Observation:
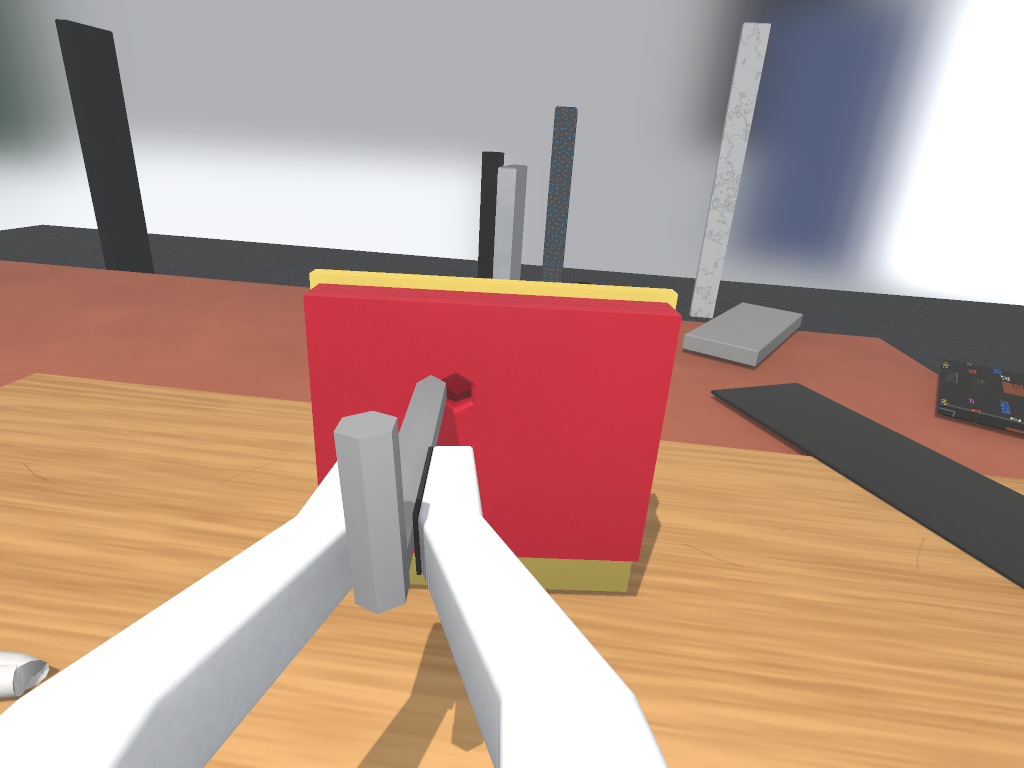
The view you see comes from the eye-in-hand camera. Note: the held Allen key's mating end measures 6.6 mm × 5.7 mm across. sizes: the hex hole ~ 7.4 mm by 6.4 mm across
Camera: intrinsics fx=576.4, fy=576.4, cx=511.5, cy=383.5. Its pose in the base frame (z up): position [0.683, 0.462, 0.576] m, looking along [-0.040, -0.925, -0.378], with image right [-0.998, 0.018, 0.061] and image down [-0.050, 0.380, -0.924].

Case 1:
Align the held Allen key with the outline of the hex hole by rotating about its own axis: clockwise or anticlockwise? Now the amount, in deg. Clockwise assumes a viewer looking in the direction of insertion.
Clockwise, 3°

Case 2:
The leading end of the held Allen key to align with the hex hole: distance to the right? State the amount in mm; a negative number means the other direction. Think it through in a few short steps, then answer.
Tip at [432, 389], hex hole at [455, 393]
Gap along the axis ≈ 2.8 mm
Pushed straight in, it lands at [433, 384]
Its miss has a component of 23.3 px to the left
Scale that way ≈ 4.94 px/mm
Offset = 23.3 / 4.94 = 4.7 mm
=> 4.7

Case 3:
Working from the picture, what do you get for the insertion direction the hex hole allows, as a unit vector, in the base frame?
[0.00, -1.00, 0.00]

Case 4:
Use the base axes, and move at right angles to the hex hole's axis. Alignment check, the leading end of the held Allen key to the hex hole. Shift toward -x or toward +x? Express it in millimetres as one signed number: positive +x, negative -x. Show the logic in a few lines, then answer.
Move to the right ≈ 4.7 mm, along [-0.98, 0.00, -0.19]
Move further from the camera ≈ 0.9 mm, along [0.19, 0.00, -0.98]
x: 4.7 × -0.98 + 0.9 × 0.19 = -4.4 mm
=> -4.4

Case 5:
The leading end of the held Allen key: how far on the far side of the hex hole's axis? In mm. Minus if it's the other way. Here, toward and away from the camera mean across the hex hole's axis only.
-0.9

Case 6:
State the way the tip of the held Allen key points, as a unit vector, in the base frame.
[0.00, -1.00, 0.00]
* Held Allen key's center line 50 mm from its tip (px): [385, 554]
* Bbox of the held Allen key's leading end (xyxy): [417, 375, 446, 403]
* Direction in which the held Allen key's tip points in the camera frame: [-0.02, -0.38, 0.92]
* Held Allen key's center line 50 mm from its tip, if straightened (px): [385, 554]
